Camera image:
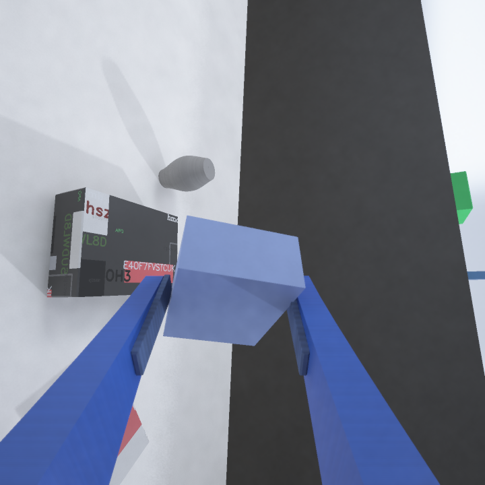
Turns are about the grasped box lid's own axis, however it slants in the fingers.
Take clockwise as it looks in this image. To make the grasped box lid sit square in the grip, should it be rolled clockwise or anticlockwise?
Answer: Anticlockwise

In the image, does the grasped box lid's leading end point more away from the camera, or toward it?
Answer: Away

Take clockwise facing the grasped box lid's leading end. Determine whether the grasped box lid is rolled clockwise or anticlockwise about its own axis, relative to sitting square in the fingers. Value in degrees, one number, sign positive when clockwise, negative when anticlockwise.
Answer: -16

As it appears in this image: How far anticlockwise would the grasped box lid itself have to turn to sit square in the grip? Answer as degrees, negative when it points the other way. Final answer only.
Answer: +16
